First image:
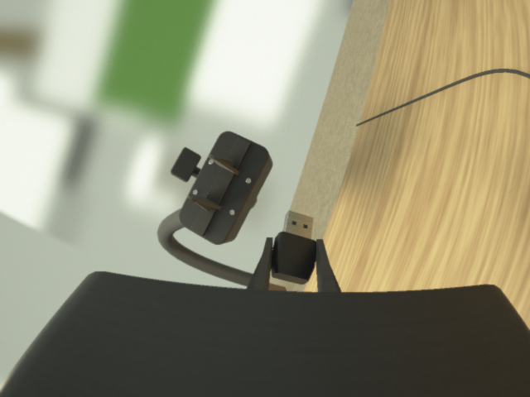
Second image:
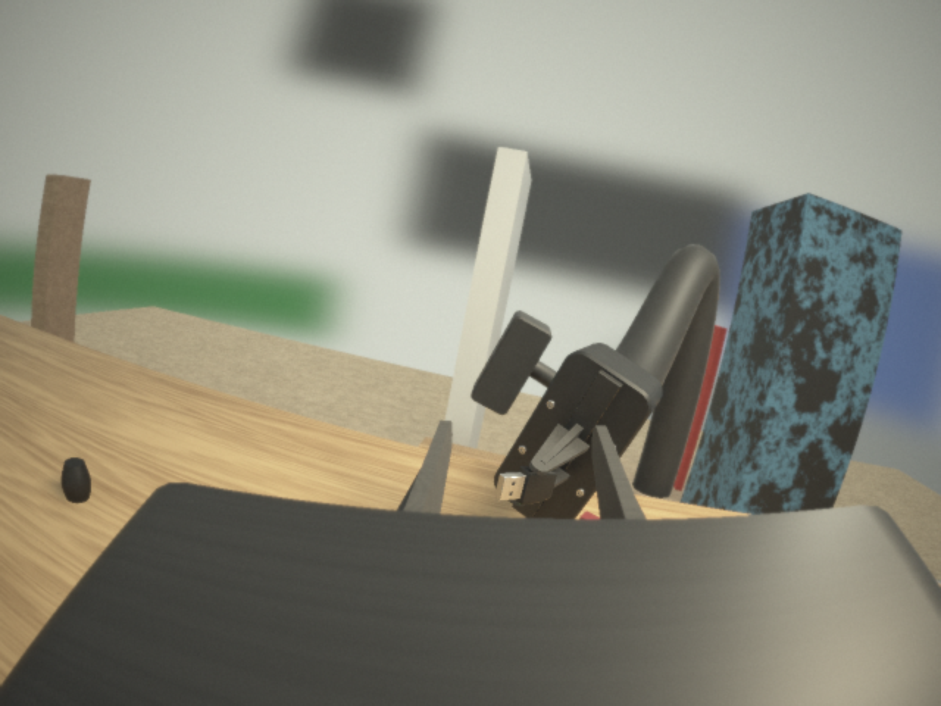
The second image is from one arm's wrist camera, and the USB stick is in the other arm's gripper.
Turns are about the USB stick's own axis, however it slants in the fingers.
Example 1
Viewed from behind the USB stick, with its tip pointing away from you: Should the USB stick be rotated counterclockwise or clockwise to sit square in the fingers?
counterclockwise

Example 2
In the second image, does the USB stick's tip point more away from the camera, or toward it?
toward

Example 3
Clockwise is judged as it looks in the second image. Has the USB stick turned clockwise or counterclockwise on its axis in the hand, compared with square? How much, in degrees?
counterclockwise, 18.4°

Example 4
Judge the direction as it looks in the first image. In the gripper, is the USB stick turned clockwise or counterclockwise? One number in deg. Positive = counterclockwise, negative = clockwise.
-18.4
